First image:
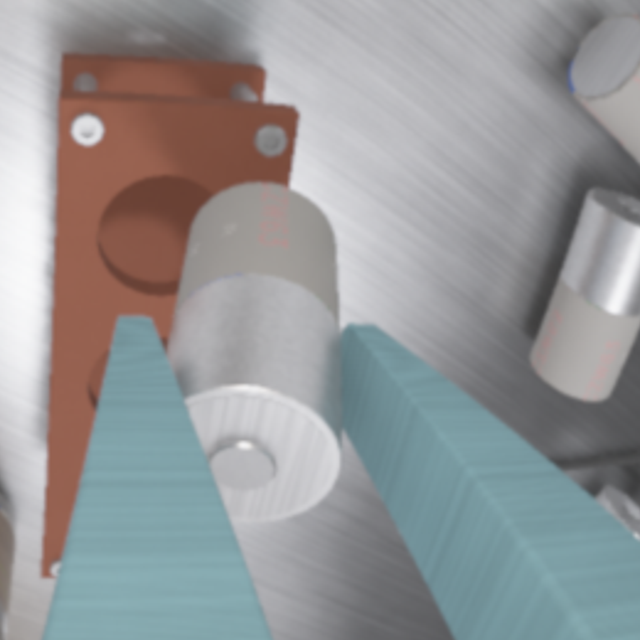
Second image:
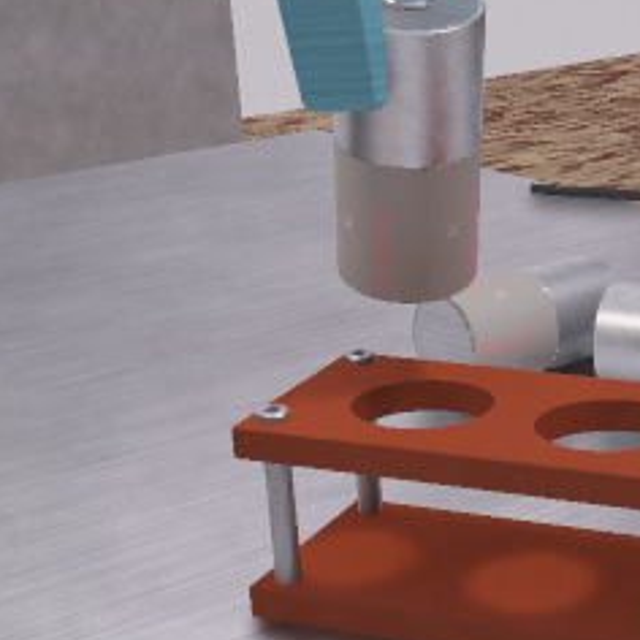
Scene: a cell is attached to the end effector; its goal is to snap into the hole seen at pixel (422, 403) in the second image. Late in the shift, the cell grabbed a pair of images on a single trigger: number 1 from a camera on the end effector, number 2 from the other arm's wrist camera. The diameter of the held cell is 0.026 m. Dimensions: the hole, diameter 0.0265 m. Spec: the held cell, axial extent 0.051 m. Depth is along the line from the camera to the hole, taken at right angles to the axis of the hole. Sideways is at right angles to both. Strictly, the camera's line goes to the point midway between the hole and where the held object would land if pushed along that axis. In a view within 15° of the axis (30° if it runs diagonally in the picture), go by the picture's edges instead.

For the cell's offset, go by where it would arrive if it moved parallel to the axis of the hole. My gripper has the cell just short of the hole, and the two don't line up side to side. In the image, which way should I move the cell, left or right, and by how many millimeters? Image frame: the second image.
Right, 1.4 mm
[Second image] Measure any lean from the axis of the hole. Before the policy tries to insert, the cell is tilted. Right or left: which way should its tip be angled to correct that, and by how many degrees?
Right, 3 degrees
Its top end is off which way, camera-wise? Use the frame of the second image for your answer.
Toward the camera.
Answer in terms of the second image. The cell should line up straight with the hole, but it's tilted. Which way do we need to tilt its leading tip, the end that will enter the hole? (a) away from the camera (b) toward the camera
b
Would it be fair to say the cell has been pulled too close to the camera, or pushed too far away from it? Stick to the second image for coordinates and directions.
pushed
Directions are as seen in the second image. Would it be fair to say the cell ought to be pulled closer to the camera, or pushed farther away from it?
pulled
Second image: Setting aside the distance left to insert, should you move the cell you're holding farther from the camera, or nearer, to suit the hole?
Nearer
